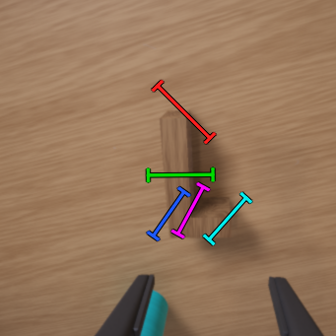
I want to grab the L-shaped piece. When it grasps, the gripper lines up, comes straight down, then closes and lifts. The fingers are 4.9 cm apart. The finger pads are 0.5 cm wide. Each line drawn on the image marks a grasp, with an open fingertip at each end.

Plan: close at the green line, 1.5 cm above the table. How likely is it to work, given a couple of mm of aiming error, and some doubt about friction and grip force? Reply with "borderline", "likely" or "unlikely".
likely
